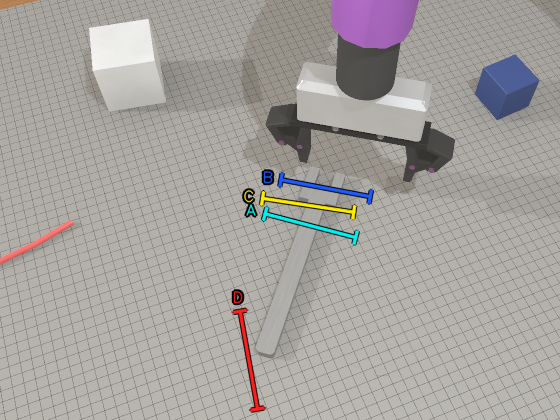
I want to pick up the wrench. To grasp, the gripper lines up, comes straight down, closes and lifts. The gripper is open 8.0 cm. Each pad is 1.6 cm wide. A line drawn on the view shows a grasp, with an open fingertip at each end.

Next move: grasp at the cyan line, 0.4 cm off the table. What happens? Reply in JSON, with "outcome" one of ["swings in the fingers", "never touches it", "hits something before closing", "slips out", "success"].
{"outcome": "success"}
